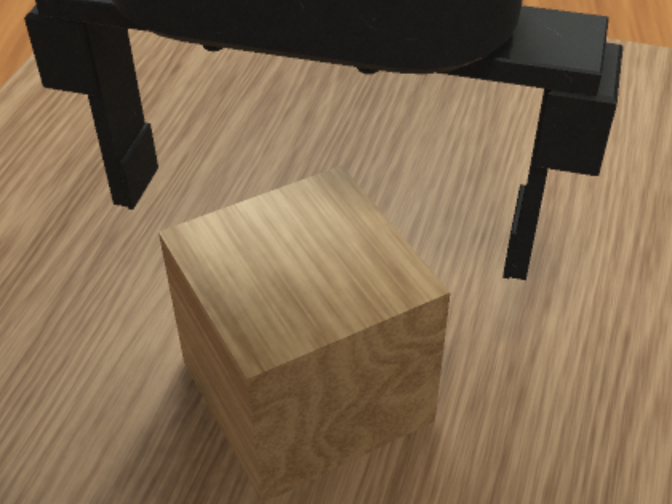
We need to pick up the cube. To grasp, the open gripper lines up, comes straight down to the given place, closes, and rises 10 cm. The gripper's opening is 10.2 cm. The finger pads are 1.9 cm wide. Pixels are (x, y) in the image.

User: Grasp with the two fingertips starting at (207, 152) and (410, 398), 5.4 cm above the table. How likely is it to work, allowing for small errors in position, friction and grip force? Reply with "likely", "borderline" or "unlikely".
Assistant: borderline
